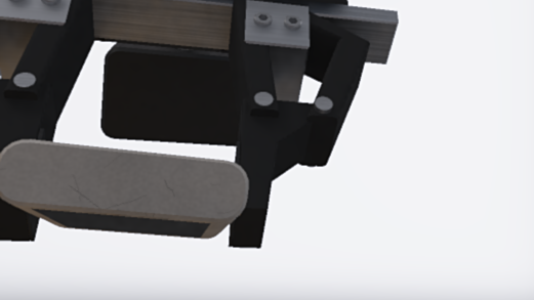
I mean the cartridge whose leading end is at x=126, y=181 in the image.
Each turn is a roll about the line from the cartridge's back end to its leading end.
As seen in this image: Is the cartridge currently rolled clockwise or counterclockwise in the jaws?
clockwise
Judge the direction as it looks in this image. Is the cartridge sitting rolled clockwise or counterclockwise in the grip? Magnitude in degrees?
clockwise, 3 degrees
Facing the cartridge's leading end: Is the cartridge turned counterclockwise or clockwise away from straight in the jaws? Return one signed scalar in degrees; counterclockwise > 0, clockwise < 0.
-3
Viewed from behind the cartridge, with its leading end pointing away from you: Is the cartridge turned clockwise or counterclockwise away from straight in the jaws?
counterclockwise
